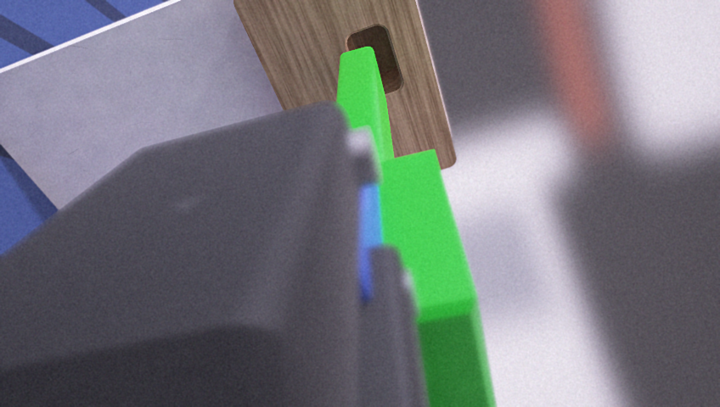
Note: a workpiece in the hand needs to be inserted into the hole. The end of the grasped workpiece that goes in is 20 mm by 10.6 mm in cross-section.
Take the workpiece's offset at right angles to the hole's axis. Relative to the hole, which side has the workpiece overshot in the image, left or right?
Left

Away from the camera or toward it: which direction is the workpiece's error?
Away from the camera.

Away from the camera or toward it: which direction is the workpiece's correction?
Toward the camera.

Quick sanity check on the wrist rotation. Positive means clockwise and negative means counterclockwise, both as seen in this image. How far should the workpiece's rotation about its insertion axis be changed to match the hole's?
-4°

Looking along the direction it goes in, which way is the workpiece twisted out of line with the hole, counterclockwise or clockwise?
It's twisted 4° clockwise out of line.
